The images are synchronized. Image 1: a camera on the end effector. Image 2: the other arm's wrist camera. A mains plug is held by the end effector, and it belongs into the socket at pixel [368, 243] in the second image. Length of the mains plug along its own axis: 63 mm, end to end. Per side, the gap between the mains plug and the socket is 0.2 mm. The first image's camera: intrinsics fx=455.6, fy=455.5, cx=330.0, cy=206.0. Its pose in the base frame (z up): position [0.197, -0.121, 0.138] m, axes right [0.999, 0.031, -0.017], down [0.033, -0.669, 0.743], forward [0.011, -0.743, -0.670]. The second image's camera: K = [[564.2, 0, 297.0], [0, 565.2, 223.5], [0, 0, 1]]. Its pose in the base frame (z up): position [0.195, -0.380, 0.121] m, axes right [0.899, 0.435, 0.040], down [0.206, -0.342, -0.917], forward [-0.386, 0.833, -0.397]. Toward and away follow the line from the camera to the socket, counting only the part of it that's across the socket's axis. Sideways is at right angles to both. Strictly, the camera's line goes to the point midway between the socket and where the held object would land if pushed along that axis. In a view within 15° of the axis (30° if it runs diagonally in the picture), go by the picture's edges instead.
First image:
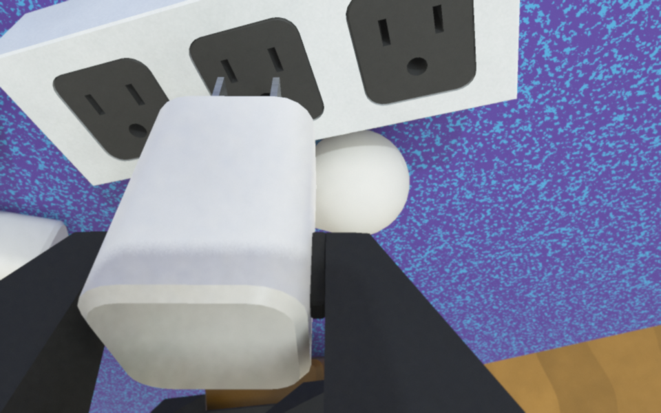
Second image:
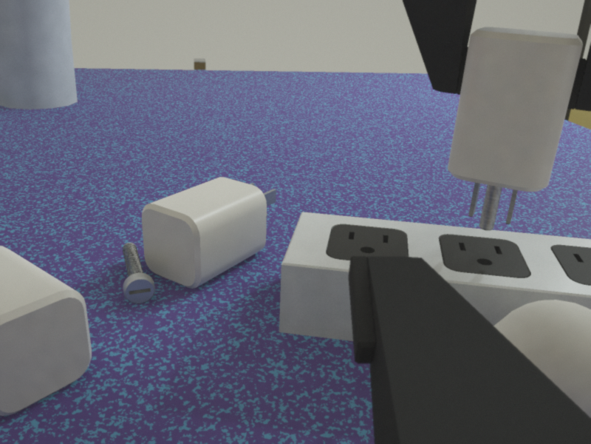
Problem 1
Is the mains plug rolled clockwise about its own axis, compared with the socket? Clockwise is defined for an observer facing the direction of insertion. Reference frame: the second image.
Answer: yes
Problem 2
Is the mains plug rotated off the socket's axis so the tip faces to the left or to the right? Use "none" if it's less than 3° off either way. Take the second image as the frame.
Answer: none
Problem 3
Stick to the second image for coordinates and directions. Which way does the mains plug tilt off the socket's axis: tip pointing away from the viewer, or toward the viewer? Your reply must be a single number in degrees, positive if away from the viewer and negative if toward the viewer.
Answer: -1
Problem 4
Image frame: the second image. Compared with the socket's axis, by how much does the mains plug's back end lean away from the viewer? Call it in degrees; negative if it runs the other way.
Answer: 1
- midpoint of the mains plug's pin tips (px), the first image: (253, 106)
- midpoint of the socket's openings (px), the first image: (126, 114)
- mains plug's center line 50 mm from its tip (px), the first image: (218, 279)
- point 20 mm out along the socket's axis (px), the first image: (100, 163)
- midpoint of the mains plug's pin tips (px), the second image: (488, 222)
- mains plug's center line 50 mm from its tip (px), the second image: (518, 76)
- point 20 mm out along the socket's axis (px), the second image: (373, 191)
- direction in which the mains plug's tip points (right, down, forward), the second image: [-0.06, 0.92, 0.39]
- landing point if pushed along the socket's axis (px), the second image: (482, 253)
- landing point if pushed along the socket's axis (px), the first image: (259, 79)
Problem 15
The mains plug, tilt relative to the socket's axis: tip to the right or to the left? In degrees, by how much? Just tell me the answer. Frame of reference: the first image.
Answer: 0°
